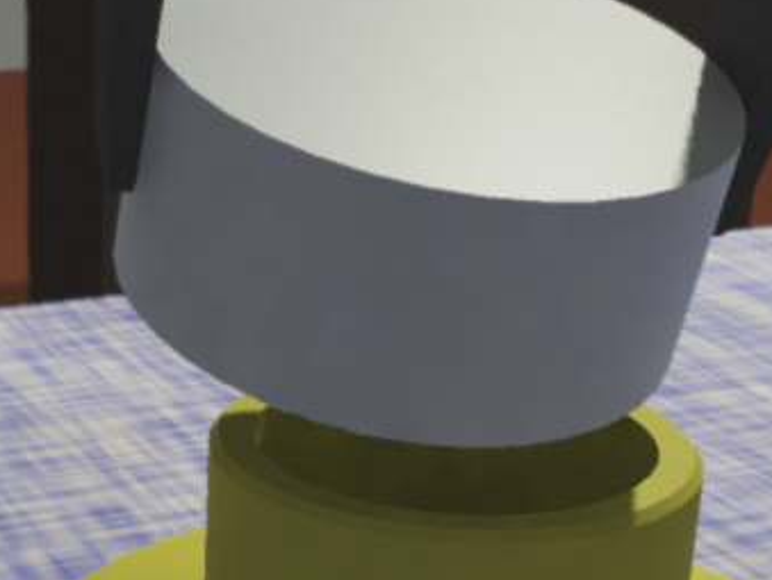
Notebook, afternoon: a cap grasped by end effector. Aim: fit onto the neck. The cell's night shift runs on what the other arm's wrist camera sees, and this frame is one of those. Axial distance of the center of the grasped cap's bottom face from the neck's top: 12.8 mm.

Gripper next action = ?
Swing the cap's tail end 8.5 deg left and 11.4 deg farther from the camera, pivoting on its bottom. Move the cap 6.0 mm right. Then push it straight on.

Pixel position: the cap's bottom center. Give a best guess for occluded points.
[392, 290]

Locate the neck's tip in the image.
[454, 436]

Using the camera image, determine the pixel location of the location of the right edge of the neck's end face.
[694, 451]

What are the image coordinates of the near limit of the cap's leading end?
[368, 437]

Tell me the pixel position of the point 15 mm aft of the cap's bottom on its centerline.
[430, 126]

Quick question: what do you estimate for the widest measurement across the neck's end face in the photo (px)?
476

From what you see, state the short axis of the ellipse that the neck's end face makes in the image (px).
166

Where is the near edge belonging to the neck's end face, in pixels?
[451, 528]

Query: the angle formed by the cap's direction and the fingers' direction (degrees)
0.0

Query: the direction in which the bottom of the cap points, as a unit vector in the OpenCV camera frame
[-0.14, 0.79, 0.60]

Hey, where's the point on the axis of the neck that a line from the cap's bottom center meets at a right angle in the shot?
[465, 293]

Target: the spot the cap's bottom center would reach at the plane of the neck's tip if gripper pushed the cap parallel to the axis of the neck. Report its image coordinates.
[383, 434]

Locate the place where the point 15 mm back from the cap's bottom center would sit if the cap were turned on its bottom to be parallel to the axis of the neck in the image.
[404, 111]

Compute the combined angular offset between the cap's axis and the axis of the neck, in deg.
14.2
